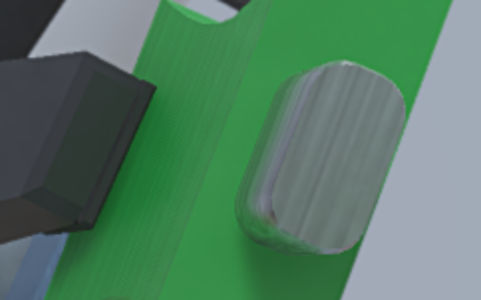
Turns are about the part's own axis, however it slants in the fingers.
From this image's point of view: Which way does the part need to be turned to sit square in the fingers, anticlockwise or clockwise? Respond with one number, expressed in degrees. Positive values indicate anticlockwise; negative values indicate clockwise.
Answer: -4

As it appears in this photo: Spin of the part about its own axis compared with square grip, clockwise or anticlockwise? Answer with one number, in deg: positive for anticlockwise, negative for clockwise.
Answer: 4

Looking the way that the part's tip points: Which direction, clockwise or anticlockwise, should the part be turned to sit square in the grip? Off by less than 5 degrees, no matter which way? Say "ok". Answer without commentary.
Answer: ok

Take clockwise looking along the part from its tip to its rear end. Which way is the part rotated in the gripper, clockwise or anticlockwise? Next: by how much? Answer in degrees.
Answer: 4 degrees anticlockwise

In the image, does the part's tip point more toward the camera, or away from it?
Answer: Toward
